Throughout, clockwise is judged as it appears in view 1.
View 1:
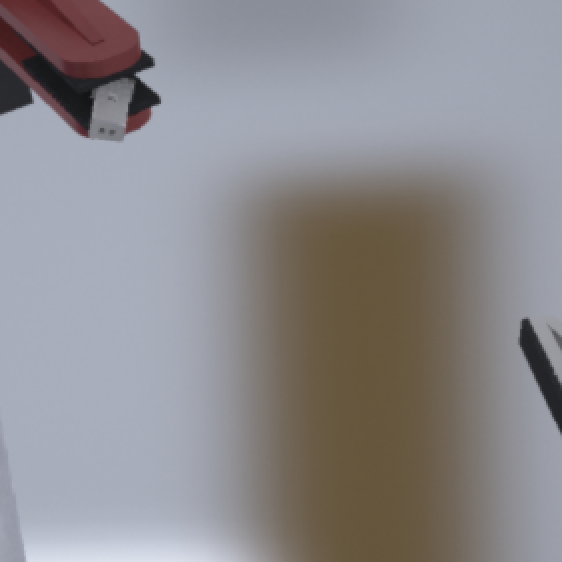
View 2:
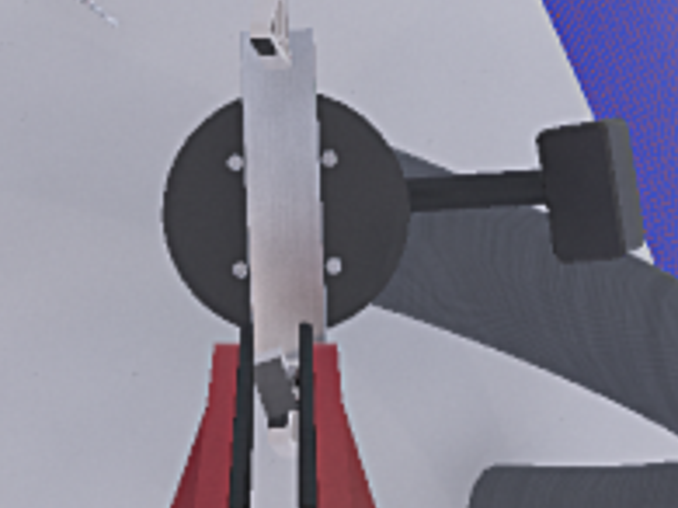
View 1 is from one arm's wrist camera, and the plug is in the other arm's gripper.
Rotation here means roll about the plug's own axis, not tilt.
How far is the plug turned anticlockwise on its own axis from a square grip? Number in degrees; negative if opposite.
-19.7
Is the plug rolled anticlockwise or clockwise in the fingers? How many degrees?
19.7° clockwise
